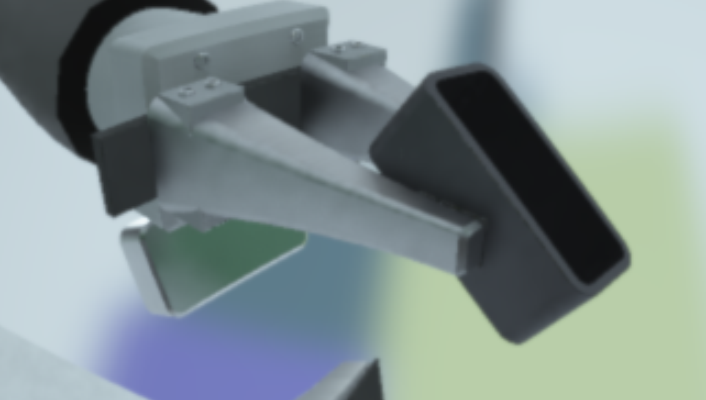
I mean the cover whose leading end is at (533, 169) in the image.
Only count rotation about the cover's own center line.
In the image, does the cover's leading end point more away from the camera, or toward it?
Toward
